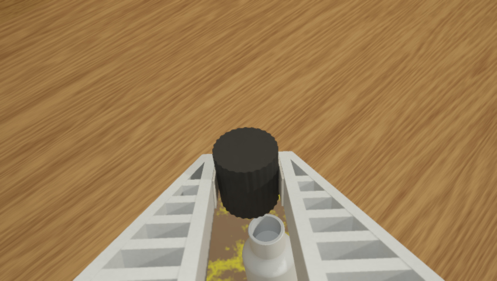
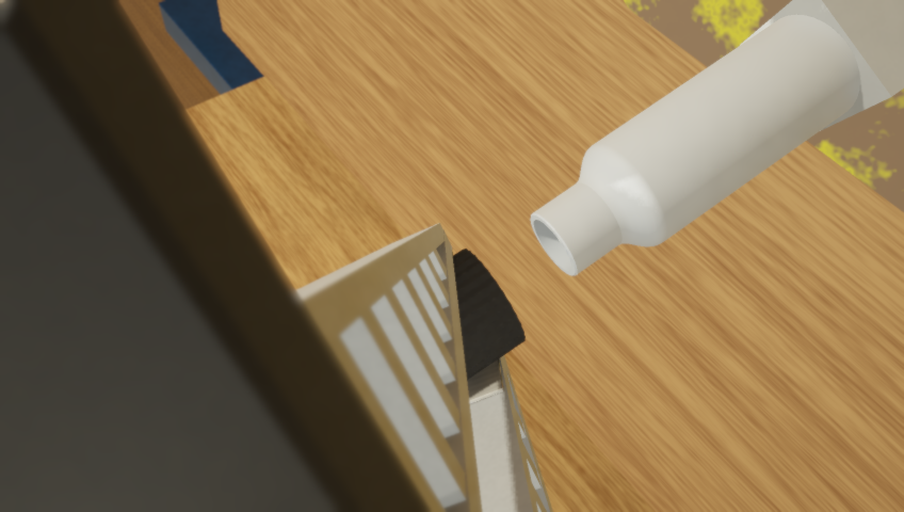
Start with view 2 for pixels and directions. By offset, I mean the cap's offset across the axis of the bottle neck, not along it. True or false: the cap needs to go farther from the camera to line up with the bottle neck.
False
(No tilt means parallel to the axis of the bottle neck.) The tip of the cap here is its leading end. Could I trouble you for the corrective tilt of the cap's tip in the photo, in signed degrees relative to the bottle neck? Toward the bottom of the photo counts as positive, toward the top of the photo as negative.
-2°
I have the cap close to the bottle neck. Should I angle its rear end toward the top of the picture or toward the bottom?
Bottom
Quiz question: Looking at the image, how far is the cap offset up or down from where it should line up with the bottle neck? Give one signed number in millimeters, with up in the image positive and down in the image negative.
-1.2 mm
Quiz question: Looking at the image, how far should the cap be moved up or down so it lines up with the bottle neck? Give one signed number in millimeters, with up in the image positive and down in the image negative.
+1.2 mm
